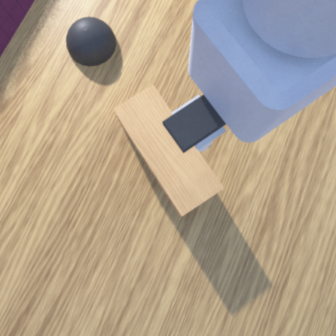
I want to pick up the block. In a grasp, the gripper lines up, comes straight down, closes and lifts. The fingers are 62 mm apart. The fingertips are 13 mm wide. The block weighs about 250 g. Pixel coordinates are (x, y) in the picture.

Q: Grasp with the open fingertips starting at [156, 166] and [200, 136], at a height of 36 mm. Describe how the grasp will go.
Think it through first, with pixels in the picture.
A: Way in: a finger hits the block at [157, 168].
Answer: A finger hits the block on the way in.
